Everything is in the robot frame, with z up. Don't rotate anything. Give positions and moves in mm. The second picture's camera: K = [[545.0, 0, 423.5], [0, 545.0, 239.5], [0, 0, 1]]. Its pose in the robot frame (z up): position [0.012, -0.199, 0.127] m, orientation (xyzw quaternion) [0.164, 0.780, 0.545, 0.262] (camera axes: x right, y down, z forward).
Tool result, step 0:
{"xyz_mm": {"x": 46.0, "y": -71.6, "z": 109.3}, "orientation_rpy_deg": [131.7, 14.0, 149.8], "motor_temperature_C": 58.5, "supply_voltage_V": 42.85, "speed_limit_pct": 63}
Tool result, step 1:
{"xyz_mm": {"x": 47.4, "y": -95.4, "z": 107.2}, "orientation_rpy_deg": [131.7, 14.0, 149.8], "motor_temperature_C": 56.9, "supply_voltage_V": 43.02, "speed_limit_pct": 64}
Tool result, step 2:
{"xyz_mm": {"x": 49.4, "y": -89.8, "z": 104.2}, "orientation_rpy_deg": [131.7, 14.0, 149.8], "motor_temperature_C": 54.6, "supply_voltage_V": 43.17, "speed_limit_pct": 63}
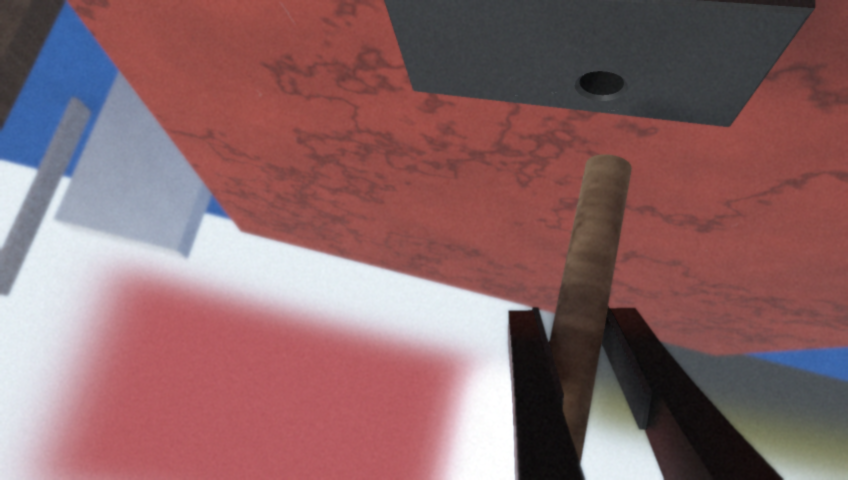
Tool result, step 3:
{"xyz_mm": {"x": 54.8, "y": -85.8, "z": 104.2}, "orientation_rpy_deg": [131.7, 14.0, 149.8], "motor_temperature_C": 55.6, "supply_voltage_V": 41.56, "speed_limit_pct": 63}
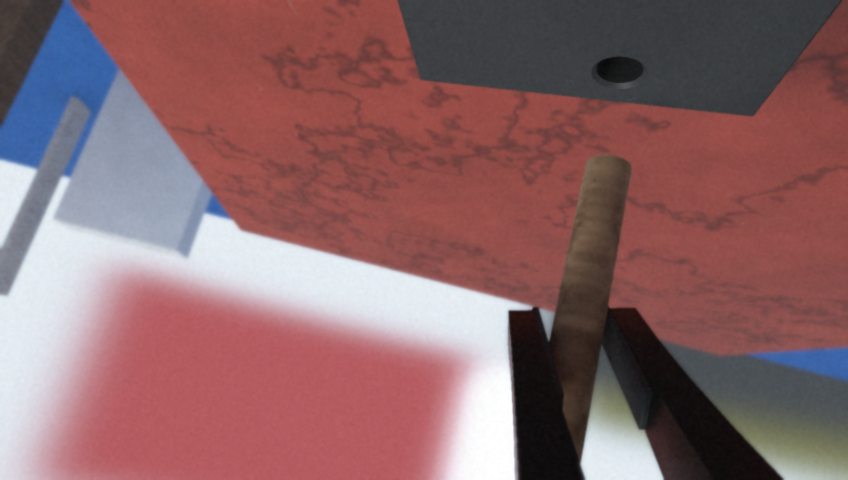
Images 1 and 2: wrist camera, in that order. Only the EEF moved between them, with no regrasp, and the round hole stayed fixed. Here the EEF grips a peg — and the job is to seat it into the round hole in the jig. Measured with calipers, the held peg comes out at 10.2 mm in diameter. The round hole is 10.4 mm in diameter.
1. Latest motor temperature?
55.6 C
